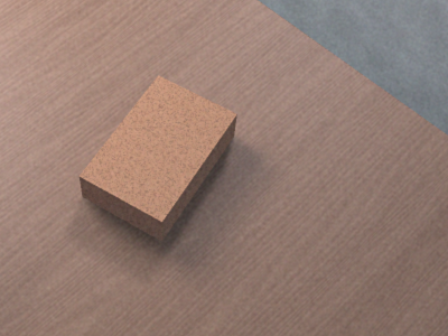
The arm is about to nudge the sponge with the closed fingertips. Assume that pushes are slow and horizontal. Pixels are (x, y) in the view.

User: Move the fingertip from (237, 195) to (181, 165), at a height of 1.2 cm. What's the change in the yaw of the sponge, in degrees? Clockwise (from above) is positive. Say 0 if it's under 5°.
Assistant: 0
